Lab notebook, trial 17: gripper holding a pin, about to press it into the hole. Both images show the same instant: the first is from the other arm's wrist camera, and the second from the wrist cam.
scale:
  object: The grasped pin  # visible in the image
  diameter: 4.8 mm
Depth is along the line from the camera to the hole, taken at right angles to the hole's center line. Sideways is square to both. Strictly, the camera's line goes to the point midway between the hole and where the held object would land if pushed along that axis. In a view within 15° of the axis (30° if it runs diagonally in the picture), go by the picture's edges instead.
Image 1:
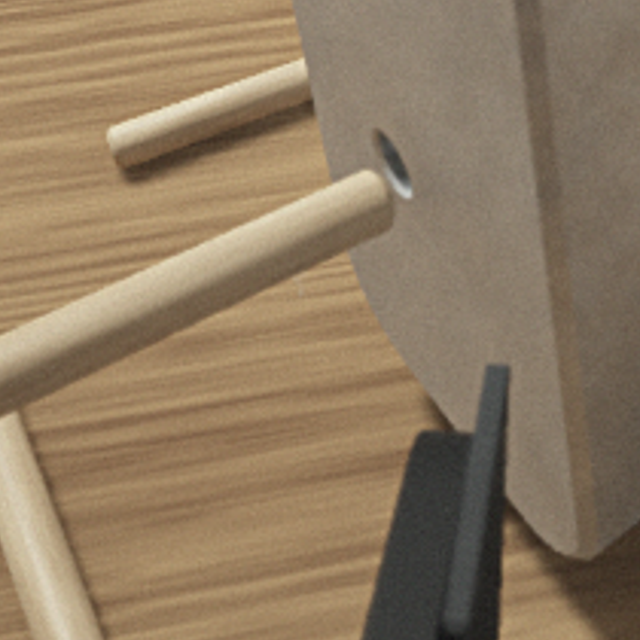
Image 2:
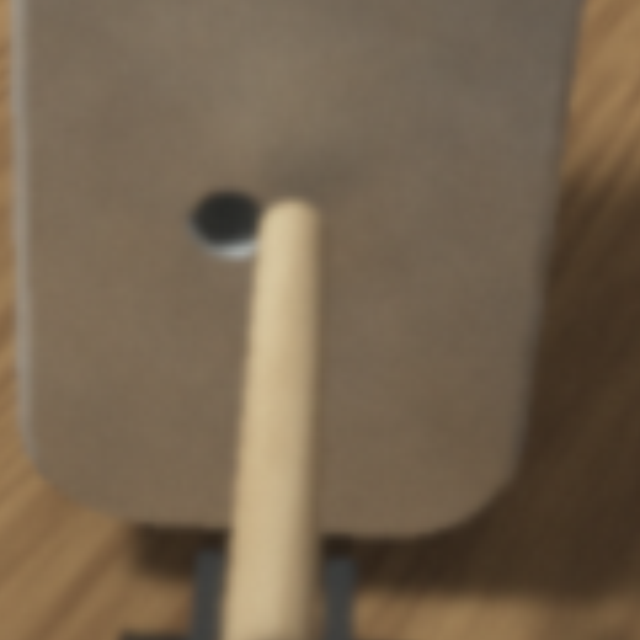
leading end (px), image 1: (383, 197)
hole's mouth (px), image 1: (391, 162)
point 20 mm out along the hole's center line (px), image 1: (153, 298)
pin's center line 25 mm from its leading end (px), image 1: (51, 352)
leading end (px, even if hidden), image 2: (294, 228)
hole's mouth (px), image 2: (228, 223)
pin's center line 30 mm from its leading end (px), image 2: (278, 513)
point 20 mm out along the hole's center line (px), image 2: (205, 425)
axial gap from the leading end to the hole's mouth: 3.2 mm
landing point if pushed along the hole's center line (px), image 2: (296, 200)
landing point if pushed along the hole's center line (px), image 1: (419, 176)
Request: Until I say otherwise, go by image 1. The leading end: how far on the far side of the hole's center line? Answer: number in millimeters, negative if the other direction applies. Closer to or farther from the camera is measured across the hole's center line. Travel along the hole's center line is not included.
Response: -5.1
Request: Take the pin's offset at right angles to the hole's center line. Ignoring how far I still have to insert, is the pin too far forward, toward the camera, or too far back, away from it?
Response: It's too far forward.
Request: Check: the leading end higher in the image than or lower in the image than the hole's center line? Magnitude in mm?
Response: lower, 2.0 mm
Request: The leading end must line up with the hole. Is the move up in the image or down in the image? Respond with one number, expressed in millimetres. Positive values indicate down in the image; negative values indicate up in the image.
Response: -2.0
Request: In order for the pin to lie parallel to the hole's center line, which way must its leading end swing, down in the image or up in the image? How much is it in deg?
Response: up, 5°
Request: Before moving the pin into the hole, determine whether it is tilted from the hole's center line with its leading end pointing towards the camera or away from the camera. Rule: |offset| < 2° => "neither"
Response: away
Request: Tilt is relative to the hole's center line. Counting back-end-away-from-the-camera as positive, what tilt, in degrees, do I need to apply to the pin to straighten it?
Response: 6 degrees
